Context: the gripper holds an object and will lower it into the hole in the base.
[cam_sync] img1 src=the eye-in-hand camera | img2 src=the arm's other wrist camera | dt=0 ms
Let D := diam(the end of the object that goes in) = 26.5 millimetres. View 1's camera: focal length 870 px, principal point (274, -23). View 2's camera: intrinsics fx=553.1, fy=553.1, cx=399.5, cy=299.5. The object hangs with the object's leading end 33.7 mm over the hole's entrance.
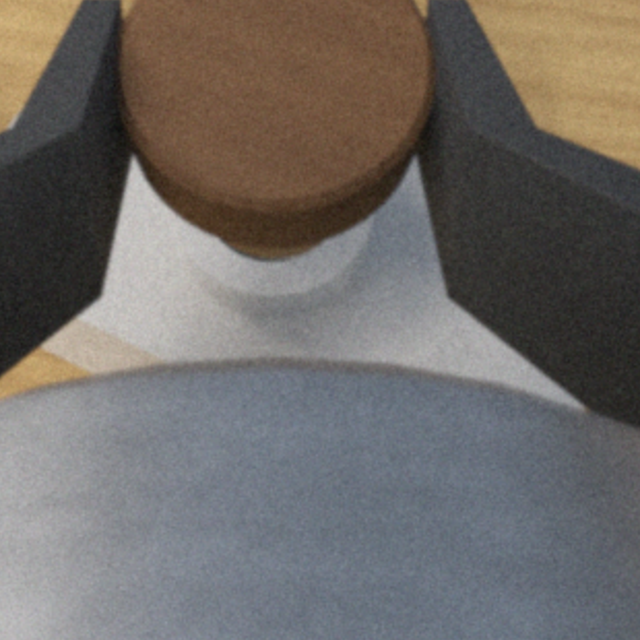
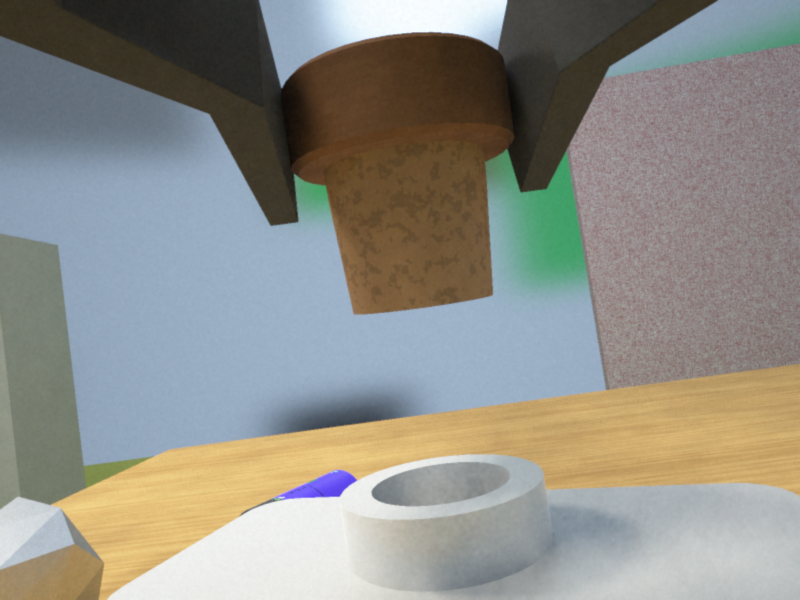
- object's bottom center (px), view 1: (274, 179)
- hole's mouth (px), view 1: (272, 193)
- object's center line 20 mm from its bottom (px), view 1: (274, 119)
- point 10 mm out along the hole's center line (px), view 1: (272, 168)
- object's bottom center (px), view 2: (422, 304)
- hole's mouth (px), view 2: (440, 481)
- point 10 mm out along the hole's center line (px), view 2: (432, 429)
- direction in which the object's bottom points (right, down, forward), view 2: [0.14, 0.99, 0.04]
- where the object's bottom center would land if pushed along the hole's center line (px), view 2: (452, 504)
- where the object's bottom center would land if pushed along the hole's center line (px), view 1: (274, 267)
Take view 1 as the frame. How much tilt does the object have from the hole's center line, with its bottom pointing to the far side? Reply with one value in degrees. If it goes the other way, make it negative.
5.0
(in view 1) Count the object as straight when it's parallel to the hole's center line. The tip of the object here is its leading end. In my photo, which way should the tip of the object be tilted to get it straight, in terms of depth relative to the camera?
Toward the camera
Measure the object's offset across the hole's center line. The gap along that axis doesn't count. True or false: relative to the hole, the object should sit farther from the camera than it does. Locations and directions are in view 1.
True
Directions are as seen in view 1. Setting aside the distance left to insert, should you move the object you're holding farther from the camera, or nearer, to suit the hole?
Farther
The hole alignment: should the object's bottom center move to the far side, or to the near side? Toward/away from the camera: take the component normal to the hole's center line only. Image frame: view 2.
far side
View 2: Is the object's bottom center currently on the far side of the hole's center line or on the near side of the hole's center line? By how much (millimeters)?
14 mm to the near side
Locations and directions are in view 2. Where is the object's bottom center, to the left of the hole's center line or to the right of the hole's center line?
right
